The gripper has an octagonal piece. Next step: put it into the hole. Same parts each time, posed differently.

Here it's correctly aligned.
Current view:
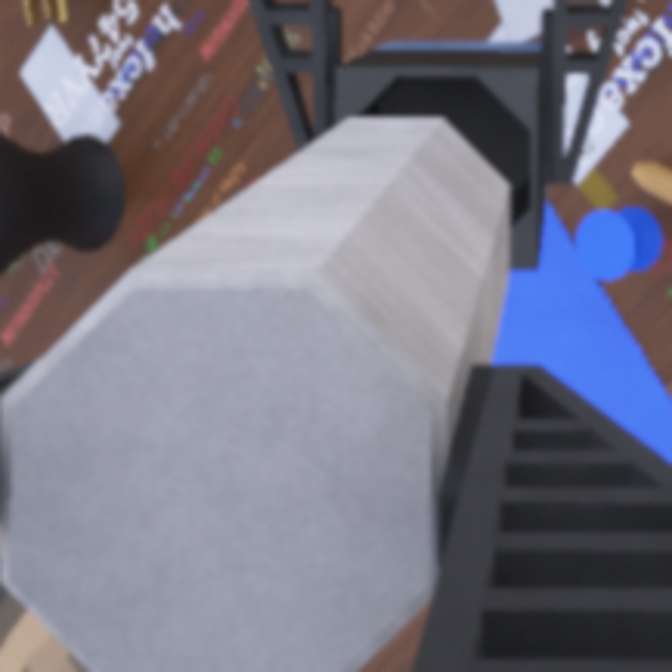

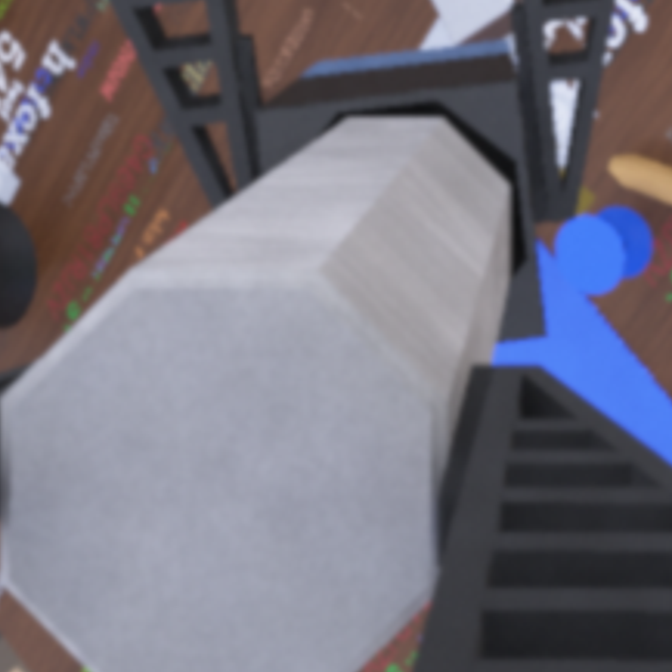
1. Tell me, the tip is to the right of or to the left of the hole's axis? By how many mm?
Left, 1 mm

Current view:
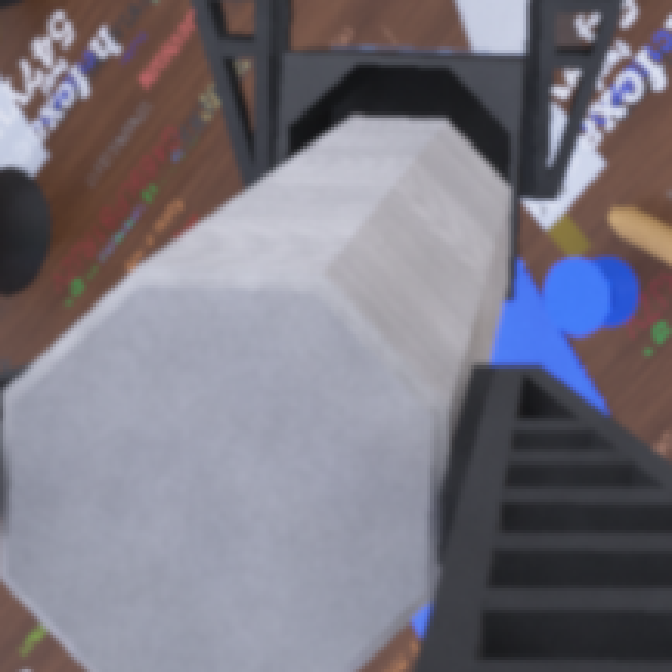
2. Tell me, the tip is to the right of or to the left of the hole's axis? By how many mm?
Right, 2 mm

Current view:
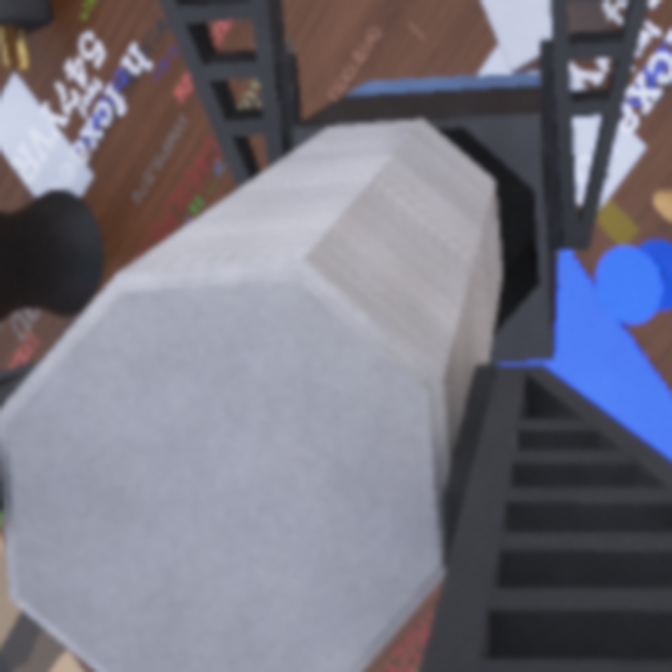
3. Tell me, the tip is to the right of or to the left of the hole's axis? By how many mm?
Left, 4 mm

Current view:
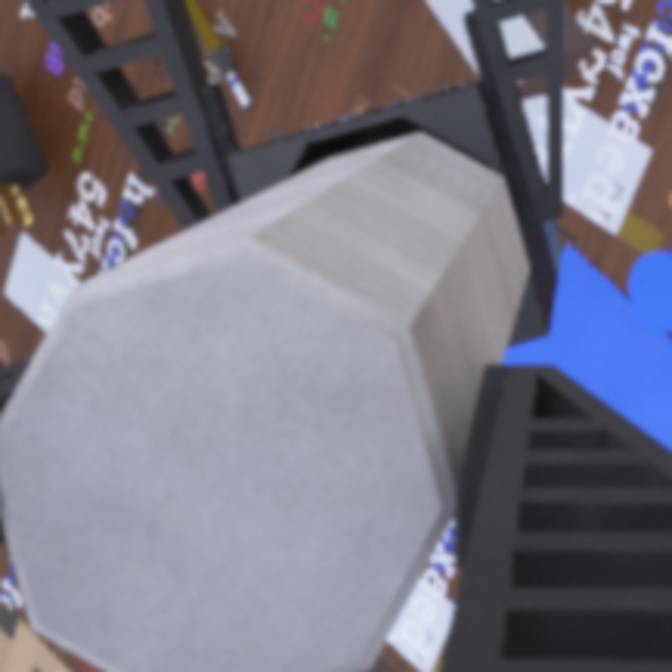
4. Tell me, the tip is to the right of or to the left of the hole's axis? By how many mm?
Right, 4 mm

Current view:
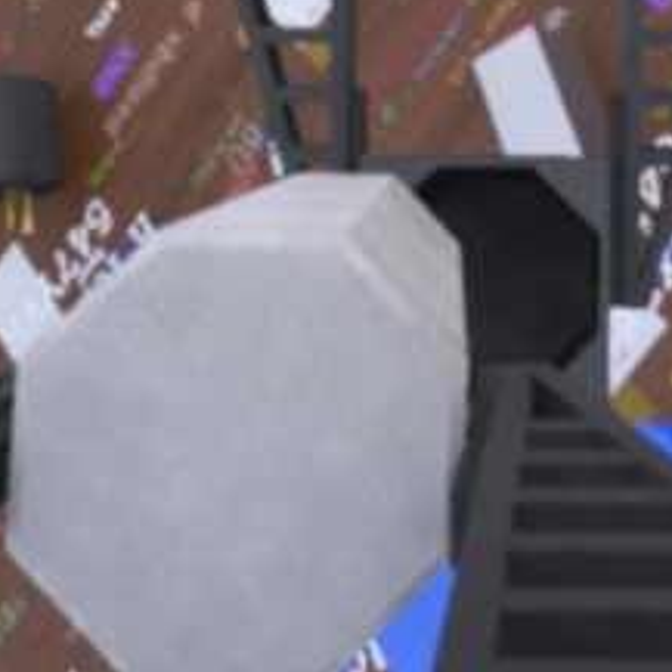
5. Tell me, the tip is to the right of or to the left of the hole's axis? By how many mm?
Left, 21 mm

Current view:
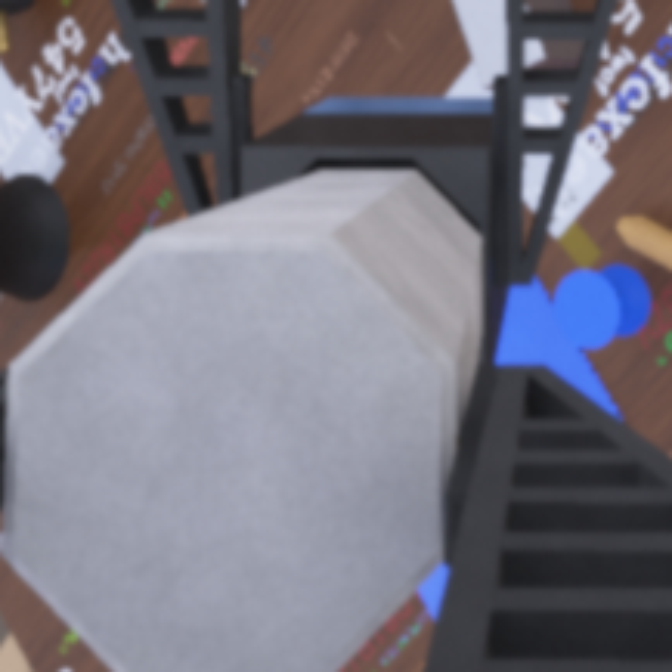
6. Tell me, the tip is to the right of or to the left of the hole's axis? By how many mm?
Right, 3 mm

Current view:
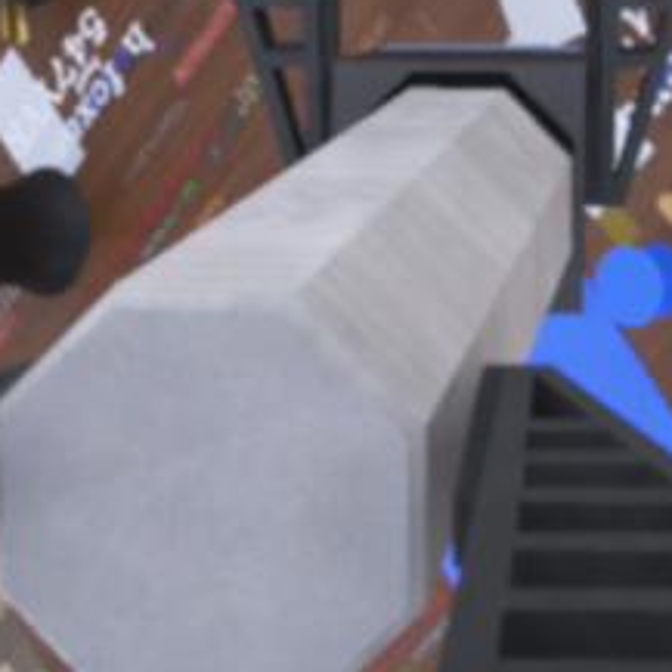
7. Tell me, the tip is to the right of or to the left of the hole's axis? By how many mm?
Right, 1 mm
